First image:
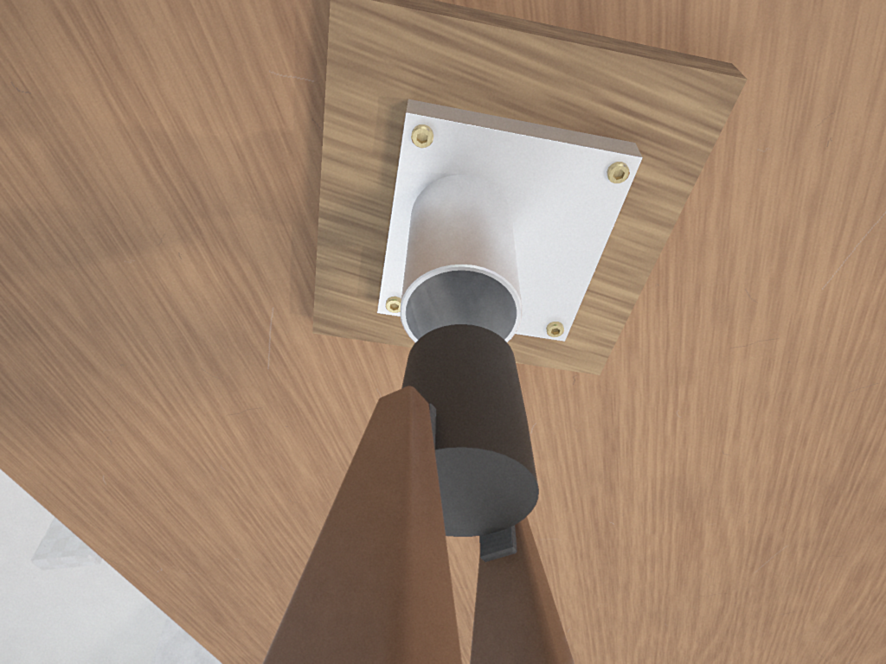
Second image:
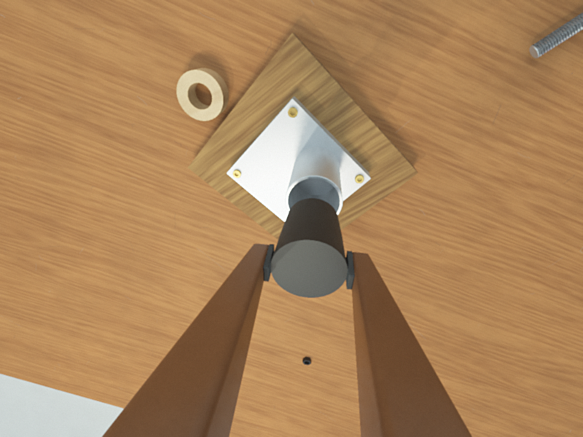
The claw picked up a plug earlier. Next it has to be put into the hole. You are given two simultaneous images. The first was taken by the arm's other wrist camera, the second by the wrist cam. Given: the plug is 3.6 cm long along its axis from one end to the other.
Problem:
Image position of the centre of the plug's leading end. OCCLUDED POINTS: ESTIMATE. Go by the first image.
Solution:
(461, 364)
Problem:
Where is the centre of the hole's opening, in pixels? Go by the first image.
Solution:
(461, 315)
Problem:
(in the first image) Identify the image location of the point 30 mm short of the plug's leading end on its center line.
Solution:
(461, 469)
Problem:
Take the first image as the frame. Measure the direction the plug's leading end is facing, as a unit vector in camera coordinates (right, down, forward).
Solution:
[0.01, -0.67, 0.75]
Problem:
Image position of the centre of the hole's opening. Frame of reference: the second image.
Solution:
(313, 202)
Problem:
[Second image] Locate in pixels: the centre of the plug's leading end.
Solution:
(312, 220)
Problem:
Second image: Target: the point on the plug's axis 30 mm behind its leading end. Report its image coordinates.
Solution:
(309, 260)
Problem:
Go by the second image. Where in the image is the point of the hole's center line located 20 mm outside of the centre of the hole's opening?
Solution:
(311, 222)
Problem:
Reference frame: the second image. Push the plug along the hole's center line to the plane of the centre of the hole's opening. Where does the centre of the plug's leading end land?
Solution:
(313, 202)
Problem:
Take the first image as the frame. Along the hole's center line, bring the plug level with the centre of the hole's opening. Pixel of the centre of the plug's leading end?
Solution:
(461, 314)
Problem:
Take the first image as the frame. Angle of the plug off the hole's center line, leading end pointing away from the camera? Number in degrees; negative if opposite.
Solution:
0
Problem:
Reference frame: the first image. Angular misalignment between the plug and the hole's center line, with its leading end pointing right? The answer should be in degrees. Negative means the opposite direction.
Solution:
0
